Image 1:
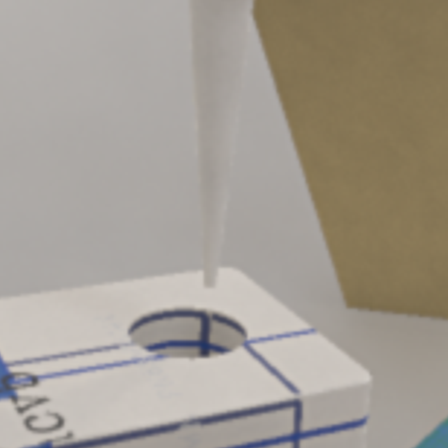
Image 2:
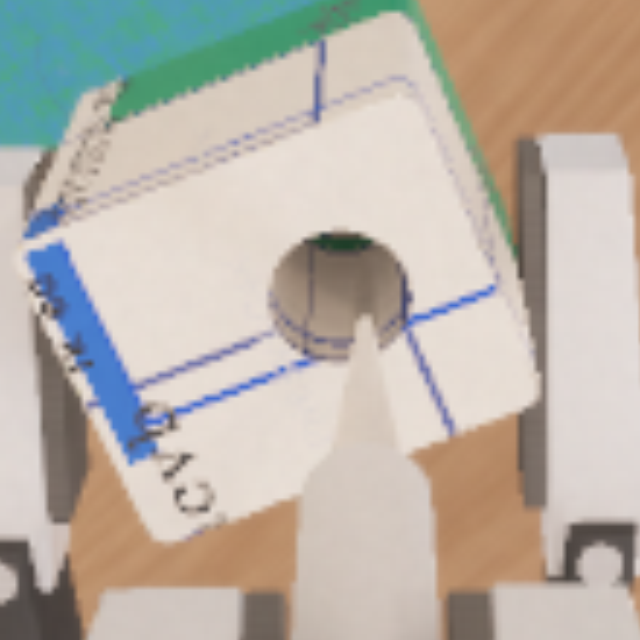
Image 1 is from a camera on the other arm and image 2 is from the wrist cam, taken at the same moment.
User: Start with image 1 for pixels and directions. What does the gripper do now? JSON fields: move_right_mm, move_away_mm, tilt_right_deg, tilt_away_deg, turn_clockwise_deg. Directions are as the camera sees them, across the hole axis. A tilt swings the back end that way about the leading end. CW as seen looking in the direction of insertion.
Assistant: {"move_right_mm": -2.2, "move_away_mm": -0.1, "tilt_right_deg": 0, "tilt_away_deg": 0, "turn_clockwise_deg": 0}

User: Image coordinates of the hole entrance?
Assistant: (187,331)

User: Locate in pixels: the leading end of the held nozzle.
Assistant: (210,286)

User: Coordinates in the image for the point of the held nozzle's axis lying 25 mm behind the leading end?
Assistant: (219,45)

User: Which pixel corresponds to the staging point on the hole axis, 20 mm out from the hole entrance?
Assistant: (192,148)

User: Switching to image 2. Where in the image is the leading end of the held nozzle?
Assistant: (365,322)

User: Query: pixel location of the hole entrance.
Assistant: (340,298)

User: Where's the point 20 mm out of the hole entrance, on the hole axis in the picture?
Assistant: (336,399)

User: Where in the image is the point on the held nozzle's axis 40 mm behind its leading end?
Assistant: (365,567)

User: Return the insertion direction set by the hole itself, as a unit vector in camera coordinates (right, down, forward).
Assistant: [-0.04, -0.28, 0.96]

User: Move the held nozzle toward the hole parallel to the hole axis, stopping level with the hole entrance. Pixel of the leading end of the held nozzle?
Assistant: (365,298)

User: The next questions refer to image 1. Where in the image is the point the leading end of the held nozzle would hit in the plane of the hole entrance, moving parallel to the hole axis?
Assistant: (208,332)
